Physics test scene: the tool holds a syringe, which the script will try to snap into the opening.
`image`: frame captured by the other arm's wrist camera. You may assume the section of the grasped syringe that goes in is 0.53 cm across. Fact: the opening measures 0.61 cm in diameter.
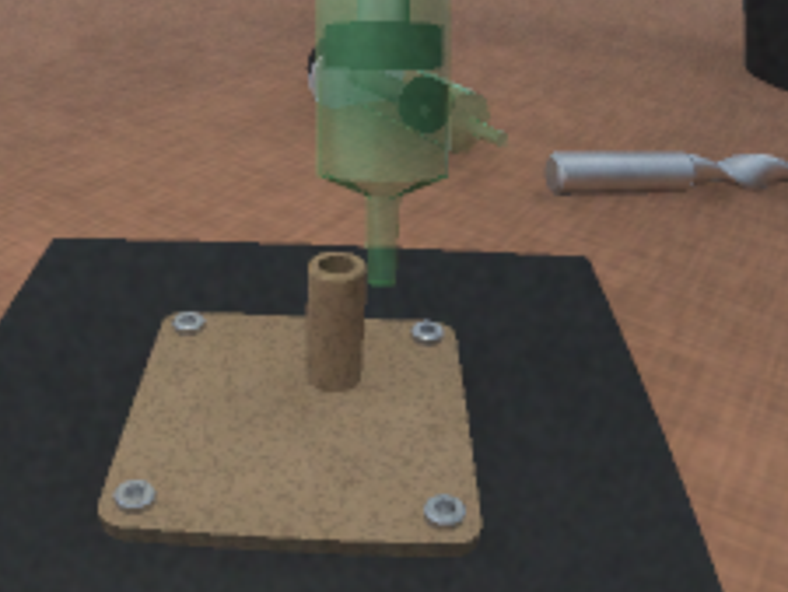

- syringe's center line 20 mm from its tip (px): (383, 151)
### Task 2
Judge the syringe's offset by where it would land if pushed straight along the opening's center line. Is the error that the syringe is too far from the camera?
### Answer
No
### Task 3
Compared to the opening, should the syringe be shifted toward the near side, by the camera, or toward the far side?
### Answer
Toward the far side, 8.4 mm.
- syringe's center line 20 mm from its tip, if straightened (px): (388, 160)
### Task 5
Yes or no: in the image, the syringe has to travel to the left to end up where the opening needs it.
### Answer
Yes
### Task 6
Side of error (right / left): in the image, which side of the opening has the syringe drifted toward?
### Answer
Right
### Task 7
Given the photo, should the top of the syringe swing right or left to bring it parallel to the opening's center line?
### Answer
right
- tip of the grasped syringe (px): (381, 283)
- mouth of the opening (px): (337, 264)
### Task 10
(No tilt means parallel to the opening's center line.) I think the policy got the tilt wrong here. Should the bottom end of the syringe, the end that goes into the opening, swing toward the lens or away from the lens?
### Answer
away
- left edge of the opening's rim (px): (318, 263)
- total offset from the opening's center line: 11.0 mm
